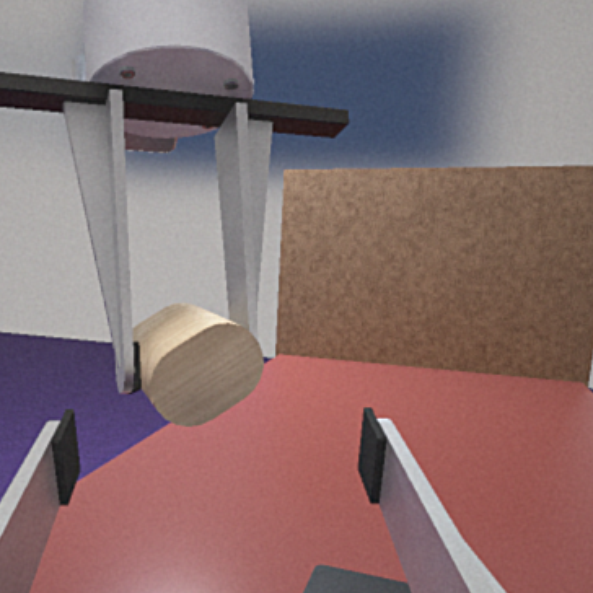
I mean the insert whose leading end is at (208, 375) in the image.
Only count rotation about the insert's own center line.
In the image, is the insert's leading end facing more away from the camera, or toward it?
Toward
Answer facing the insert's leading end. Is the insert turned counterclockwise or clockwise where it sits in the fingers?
Counterclockwise
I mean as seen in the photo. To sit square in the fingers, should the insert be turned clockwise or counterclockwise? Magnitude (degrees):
32 degrees clockwise
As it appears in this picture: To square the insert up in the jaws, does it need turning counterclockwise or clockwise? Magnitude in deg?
32 degrees clockwise
